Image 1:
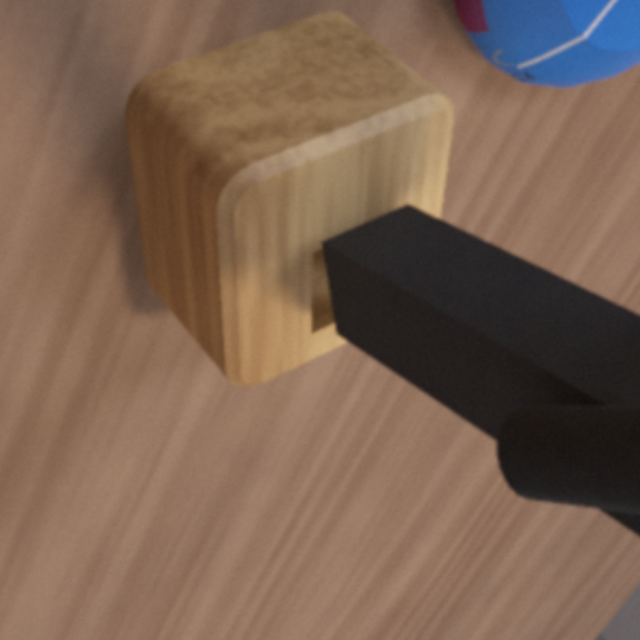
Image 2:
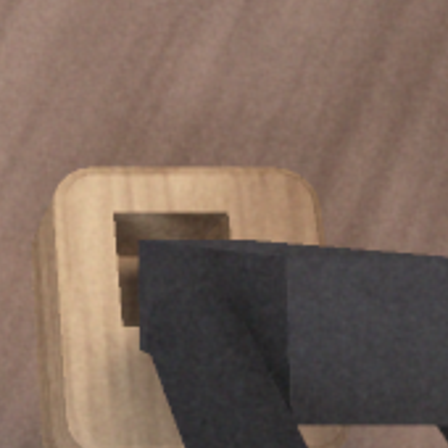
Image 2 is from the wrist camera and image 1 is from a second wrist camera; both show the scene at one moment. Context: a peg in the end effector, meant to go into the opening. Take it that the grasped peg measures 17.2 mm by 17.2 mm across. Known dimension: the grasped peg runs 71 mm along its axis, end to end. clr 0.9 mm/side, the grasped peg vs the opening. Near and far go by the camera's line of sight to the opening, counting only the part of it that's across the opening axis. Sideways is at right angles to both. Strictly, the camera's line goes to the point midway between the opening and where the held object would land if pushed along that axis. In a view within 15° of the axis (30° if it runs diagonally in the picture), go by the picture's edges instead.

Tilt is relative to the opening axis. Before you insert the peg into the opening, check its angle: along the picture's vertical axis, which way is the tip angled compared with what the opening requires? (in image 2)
Up

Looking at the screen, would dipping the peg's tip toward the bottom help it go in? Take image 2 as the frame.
Yes

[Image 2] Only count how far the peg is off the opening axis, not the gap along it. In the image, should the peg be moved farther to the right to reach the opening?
No

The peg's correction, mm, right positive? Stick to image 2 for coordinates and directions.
-1.1 mm

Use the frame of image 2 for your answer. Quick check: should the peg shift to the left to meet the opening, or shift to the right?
It should shift to the left.

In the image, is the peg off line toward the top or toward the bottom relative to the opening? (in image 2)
Toward the bottom

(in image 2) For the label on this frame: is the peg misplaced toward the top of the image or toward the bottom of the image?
Bottom
